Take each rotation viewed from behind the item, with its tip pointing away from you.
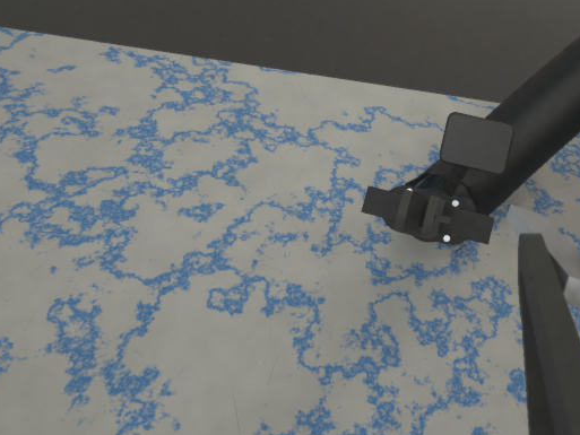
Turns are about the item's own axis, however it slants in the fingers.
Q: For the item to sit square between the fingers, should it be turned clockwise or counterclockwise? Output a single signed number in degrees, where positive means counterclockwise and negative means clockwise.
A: 19
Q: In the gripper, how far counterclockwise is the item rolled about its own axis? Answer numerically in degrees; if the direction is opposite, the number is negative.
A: -19
